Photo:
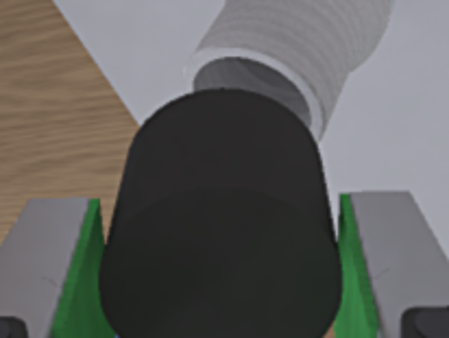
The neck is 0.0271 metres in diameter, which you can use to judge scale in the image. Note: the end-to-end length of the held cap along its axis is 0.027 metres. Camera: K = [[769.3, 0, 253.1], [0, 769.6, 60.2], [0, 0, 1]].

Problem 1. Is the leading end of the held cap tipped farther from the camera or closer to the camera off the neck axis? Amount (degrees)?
23° farther
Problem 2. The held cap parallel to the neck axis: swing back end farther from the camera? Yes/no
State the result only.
yes
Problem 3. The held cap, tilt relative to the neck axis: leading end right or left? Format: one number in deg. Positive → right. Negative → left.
-14
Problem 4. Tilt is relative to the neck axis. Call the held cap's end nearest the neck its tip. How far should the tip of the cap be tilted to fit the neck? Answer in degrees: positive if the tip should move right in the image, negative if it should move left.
+14°
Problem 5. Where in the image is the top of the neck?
[250, 106]
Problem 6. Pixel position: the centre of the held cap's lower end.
[224, 175]
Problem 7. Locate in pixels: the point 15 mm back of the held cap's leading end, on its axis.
[222, 232]
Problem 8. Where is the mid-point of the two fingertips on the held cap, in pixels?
[222, 266]
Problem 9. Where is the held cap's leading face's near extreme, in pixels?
[256, 91]
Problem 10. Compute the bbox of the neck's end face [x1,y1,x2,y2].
[182, 47, 321, 160]
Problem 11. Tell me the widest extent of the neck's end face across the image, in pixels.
149
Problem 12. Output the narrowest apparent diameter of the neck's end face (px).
100
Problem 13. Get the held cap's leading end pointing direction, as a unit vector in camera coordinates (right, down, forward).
[-0.02, -0.42, 0.91]
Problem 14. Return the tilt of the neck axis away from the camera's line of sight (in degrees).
48
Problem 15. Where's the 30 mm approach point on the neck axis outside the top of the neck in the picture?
[179, 241]
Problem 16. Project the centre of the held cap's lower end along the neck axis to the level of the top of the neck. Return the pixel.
[256, 113]
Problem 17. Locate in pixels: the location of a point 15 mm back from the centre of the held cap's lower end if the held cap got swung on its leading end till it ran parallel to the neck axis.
[186, 248]
